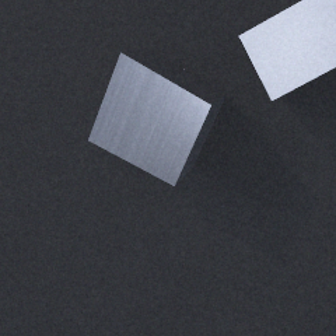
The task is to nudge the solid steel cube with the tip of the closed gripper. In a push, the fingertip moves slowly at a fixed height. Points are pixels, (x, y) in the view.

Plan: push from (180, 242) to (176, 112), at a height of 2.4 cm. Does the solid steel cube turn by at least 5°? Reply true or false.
true

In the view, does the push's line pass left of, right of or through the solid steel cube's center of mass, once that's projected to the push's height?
Right of it

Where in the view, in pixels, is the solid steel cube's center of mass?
(161, 116)
